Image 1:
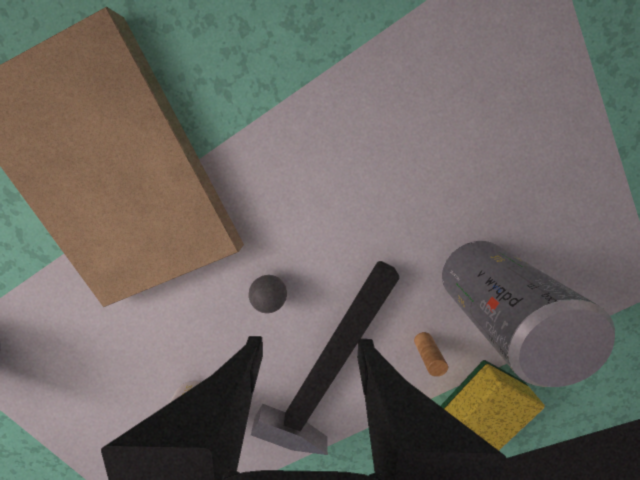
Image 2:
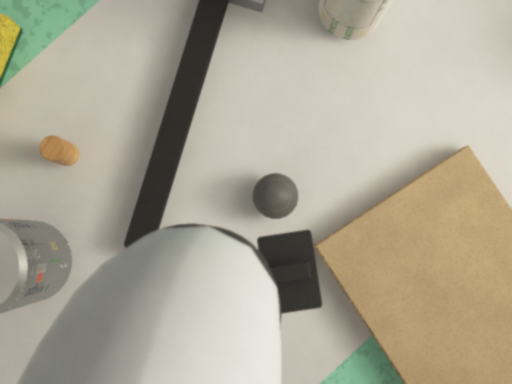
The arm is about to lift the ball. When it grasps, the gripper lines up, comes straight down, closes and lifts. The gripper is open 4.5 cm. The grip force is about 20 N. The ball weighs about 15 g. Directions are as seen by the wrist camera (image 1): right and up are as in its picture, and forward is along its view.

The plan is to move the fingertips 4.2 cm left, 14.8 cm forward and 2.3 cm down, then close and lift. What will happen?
It slips out as the fingers close.

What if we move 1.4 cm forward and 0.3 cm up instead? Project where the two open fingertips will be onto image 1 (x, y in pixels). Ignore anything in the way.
(268, 330) and (354, 332)

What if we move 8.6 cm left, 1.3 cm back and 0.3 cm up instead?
(58, 349) and (163, 351)

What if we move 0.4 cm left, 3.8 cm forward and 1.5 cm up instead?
(268, 299) and (343, 301)

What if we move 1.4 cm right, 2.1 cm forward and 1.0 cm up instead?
(295, 313) and (377, 315)

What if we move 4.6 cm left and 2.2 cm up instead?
(166, 299) and (261, 301)

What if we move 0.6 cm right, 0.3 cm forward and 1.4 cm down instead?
(276, 372) and (368, 374)

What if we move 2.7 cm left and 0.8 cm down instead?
(205, 362) and (300, 364)

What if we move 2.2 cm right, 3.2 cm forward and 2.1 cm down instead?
(310, 363) and (388, 365)
